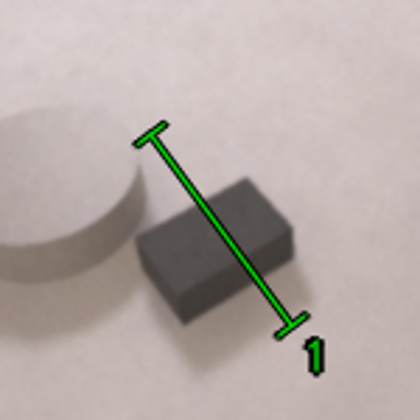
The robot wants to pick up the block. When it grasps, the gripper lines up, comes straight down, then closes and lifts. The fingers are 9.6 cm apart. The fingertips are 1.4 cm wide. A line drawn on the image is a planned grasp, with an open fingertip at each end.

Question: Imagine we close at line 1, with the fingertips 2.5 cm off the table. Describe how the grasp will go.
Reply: The fingers miss it, and close on air.
